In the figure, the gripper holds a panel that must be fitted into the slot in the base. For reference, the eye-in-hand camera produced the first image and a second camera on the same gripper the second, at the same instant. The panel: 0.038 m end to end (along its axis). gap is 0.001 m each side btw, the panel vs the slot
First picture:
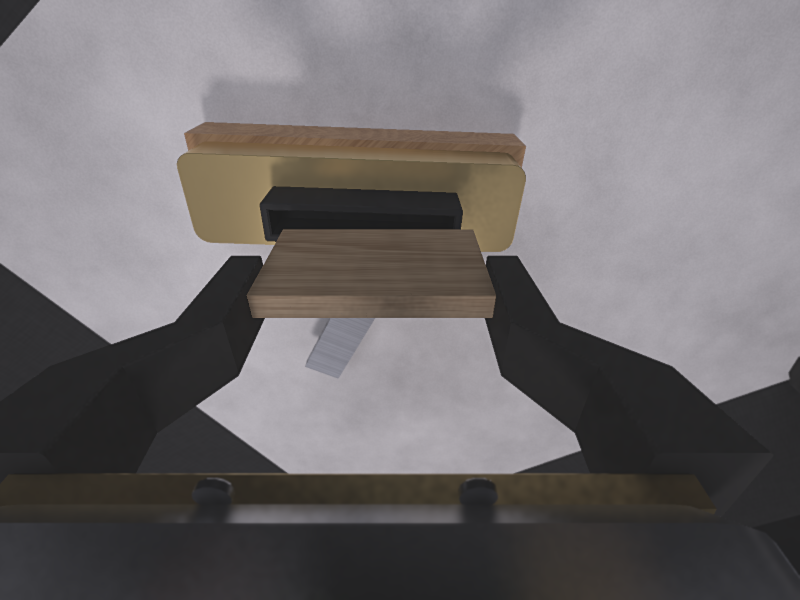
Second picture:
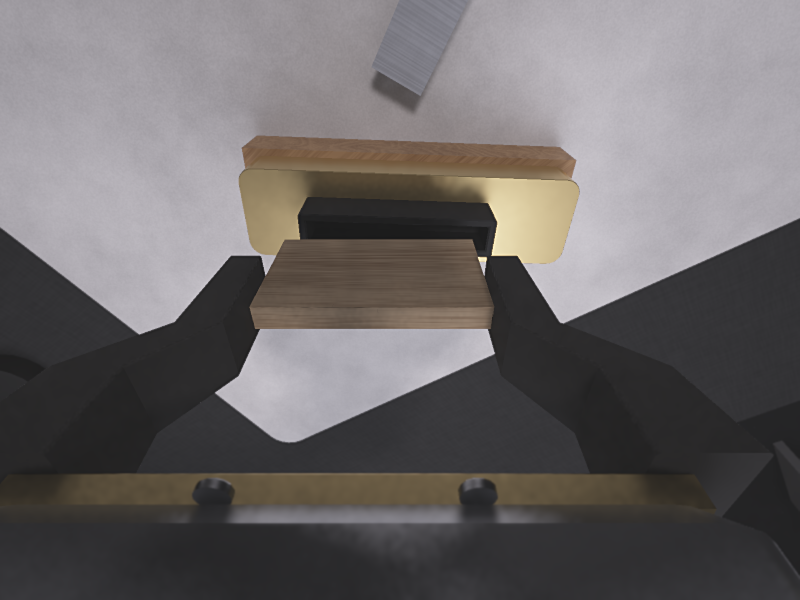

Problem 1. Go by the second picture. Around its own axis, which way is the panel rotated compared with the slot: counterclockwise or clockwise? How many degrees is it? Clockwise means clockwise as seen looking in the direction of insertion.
Counterclockwise, 2°

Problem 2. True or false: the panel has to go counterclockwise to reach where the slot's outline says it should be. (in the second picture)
False.

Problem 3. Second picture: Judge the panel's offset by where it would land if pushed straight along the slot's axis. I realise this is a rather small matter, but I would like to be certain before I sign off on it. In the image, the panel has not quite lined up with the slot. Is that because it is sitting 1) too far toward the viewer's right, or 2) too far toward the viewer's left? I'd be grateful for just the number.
2
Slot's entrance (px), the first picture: (361, 226)
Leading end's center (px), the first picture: (378, 239)
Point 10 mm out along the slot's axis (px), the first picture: (359, 239)
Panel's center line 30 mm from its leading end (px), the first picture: (373, 289)
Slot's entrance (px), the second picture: (397, 236)
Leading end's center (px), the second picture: (378, 248)
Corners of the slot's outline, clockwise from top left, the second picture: (305, 221), (489, 227), (485, 251), (308, 245)
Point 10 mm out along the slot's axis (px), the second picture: (397, 250)
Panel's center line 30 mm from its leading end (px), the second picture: (374, 300)
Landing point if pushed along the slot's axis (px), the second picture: (379, 236)
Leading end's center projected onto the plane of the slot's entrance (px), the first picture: (379, 226)
